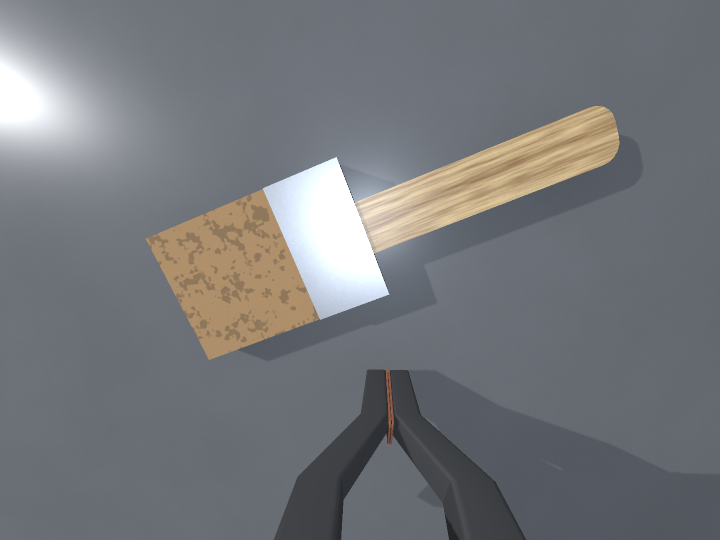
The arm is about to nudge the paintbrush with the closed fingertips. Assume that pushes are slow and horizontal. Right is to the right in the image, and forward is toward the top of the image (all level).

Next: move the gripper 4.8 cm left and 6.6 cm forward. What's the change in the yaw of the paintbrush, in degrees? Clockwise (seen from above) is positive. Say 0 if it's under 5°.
33

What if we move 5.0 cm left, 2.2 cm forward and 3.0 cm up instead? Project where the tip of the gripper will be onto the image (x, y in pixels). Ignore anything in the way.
(214, 366)

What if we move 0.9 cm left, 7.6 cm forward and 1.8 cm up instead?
(364, 170)

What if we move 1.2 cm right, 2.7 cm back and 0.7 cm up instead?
(417, 454)

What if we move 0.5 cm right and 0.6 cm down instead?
(397, 372)

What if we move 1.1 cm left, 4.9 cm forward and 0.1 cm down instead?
(357, 256)
